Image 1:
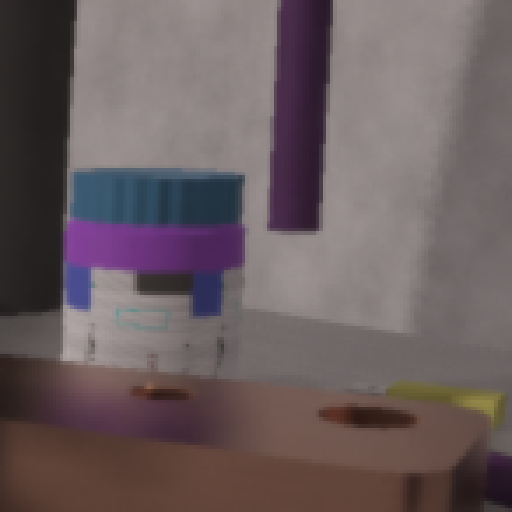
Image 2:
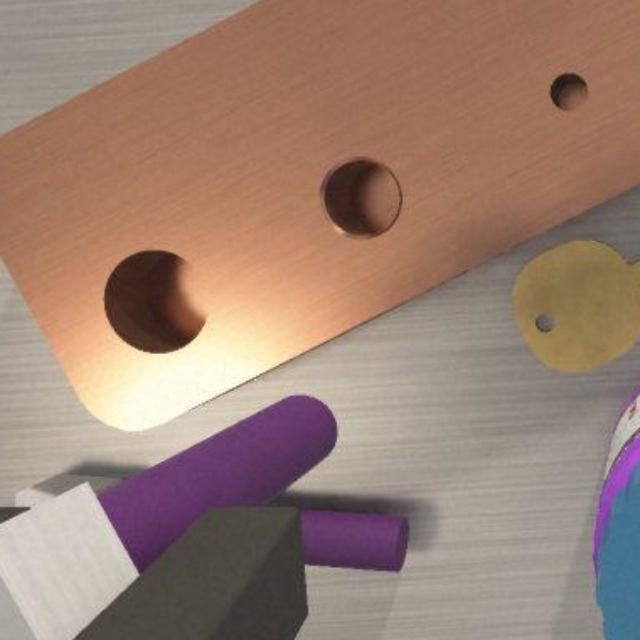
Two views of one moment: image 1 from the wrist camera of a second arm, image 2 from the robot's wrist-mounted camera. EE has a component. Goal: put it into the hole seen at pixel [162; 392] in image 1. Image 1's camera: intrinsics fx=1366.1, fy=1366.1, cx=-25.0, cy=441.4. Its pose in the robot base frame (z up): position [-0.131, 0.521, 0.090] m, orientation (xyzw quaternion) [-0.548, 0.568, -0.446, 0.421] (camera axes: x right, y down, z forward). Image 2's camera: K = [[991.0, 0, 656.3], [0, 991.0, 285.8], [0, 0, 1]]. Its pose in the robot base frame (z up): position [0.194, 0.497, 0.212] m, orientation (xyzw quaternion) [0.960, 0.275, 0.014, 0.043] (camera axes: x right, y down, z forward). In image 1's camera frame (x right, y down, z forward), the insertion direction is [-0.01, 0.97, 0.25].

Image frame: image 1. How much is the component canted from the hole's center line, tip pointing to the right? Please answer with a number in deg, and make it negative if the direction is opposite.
+1
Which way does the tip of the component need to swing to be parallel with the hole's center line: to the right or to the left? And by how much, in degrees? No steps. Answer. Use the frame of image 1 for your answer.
left, 1°
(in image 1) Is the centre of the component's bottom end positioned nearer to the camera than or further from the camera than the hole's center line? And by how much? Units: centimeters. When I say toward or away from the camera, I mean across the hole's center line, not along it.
further, 2.49 cm
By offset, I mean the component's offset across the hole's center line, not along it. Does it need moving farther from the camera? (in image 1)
No.
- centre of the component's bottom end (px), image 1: [293, 230]
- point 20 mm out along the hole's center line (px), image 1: [166, 297]
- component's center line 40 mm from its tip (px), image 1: [303, 40]
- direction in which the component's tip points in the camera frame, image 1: [0.00, 0.97, 0.25]
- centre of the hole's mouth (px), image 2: [360, 198]
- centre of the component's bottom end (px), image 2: [301, 430]
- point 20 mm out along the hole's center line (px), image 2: [324, 198]
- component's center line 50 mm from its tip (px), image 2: [133, 537]
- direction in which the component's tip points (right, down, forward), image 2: [-0.01, -0.08, 1.00]
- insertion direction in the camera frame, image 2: [0.00, -0.09, 1.00]
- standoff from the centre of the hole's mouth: 3.23 cm
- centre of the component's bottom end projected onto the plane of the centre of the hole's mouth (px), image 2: [362, 390]
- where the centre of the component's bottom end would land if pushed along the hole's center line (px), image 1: [283, 375]
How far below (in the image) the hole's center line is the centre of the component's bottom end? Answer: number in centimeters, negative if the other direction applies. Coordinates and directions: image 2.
+3.37
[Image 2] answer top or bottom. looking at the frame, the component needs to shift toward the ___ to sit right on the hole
top
